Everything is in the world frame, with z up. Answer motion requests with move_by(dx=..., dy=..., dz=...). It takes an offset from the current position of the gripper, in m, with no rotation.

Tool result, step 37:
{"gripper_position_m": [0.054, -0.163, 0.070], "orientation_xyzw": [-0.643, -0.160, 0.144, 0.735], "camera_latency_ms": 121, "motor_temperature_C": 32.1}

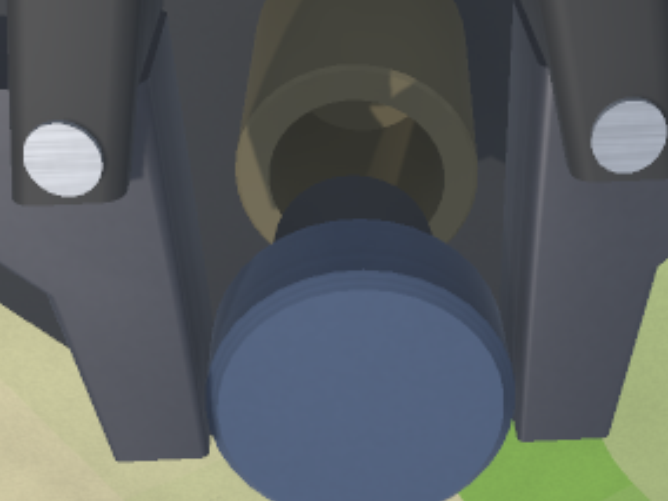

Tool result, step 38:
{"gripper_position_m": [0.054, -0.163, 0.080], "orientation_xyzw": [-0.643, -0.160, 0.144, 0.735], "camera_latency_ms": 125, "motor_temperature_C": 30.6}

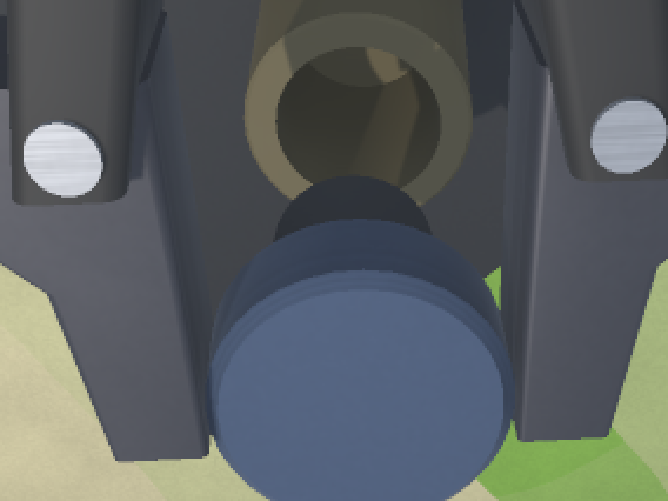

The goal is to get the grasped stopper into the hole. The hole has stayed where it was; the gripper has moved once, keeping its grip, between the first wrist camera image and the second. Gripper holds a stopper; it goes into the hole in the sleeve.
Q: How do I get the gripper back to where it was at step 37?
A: move_by(dx=0.000, dy=0.000, dz=-0.010)
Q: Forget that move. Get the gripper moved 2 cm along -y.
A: move_by(dx=0.000, dy=-0.020, dz=0.000)
